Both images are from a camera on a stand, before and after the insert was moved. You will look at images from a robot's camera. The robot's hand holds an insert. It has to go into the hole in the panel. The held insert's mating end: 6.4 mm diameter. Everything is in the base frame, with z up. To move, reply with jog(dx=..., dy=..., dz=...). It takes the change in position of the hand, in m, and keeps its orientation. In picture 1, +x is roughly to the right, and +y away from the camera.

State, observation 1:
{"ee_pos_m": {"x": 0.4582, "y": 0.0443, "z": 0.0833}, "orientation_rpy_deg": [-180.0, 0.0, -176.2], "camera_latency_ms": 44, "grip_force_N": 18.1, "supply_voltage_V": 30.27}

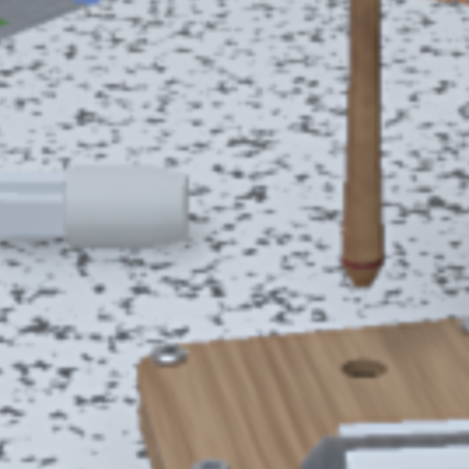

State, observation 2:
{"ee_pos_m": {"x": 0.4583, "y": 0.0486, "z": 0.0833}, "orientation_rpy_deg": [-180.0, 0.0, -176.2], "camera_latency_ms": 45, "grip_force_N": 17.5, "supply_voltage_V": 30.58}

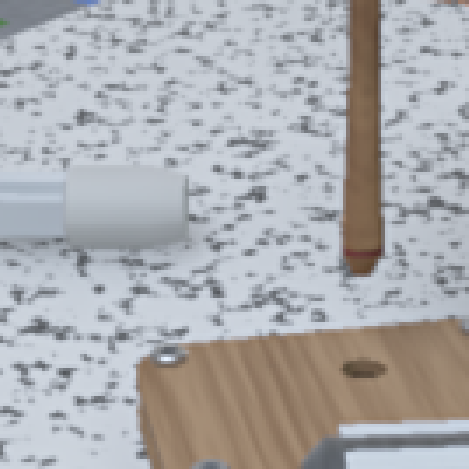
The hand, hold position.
jog(dx=0.0000, dy=0.0000, dz=0.0000)
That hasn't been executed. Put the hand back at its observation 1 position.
jog(dx=-0.0001, dy=-0.0043, dz=0.0000)
